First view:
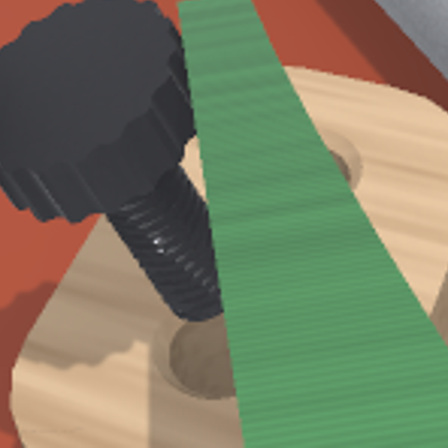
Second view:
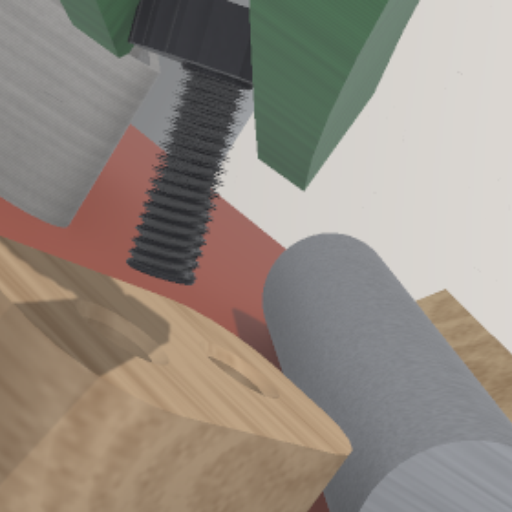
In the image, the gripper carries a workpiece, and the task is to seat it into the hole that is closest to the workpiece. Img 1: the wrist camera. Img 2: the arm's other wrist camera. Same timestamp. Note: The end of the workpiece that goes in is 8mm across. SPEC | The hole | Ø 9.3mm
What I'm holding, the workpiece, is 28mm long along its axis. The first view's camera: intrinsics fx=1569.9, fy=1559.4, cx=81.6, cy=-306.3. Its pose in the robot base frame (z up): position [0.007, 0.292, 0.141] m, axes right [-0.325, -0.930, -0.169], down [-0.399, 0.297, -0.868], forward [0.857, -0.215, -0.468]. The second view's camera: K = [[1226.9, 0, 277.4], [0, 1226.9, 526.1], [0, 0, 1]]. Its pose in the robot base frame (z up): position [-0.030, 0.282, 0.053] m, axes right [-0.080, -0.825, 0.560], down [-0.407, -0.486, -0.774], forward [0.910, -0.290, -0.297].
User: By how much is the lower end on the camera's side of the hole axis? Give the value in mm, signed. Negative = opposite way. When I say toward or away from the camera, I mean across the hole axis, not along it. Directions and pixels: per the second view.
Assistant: 0.1
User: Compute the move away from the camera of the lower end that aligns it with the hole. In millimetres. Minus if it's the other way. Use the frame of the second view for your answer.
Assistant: 0.1
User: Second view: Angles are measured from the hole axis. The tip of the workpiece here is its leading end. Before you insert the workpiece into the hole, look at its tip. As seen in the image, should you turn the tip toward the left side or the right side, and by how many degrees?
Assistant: The left side, 16.2 degrees
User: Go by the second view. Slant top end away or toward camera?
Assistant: toward
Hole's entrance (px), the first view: (217, 342)
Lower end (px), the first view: (206, 285)
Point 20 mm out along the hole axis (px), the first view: (187, 186)
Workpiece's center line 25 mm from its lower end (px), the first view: (82, 99)
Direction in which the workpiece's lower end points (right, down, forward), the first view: [0.44, 0.78, 0.44]
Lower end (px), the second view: (159, 274)
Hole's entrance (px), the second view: (122, 332)
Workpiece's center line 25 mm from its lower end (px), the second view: (228, 37)
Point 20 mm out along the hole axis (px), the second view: (222, 176)
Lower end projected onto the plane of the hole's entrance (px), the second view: (122, 332)
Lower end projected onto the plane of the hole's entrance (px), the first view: (217, 342)
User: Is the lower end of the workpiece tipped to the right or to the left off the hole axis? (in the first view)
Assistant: Right
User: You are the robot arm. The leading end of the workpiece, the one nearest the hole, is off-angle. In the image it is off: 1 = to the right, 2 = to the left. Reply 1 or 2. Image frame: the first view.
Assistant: 1
